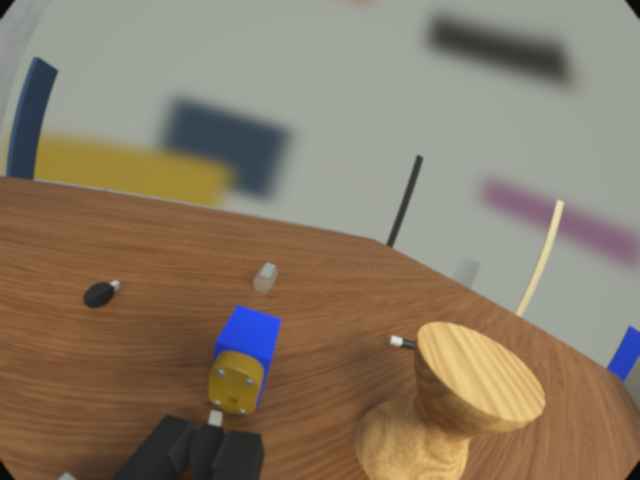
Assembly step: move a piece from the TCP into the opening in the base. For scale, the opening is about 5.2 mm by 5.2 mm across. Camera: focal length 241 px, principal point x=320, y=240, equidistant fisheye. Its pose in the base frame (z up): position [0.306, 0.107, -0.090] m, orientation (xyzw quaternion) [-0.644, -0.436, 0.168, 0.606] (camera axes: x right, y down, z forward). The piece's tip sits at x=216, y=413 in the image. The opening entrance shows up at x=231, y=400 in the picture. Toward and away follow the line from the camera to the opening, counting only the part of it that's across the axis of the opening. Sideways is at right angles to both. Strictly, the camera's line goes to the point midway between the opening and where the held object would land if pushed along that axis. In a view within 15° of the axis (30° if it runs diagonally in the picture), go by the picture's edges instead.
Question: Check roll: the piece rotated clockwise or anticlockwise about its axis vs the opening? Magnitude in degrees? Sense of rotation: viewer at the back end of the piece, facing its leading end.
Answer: Hard to tell from this view: probably between 18 degrees clockwise and 24 degrees anticlockwise. I'd look again from closer, or from another side.
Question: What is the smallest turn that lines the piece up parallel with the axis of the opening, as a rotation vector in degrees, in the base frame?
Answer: [0, 0, -7]
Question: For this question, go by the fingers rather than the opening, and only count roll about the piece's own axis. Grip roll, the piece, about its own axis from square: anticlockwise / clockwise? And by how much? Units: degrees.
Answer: Can't tell exactly from this view: probably between 47 degrees clockwise and 5 degrees clockwise. I'd look again from closer, or from another side.
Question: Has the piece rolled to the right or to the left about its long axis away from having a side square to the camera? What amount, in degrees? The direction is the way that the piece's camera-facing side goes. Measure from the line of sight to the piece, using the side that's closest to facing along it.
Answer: Hard to tell from this view: probably between 39 degrees left and 4 degrees right. A closer look or another angle would help.
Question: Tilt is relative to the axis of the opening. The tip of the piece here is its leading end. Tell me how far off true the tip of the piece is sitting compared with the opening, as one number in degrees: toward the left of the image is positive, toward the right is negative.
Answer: 7°
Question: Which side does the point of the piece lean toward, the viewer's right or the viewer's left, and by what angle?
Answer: The viewer's left, 7°
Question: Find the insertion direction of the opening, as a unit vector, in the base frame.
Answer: [-0.82, 0.58, 0.00]
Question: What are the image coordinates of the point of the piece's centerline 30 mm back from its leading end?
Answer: x=206, y=469
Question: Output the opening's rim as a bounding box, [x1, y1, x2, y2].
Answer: [226, 395, 237, 404]
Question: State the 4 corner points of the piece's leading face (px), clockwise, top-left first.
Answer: x=211, y=409, x=222, y=412, x=222, y=417, x=211, y=415
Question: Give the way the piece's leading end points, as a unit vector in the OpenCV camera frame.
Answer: [-0.13, -0.26, 0.96]
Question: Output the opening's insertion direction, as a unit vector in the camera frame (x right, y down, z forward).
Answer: [-0.02, -0.23, 0.97]
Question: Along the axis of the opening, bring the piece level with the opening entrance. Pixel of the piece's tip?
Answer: x=223, y=397
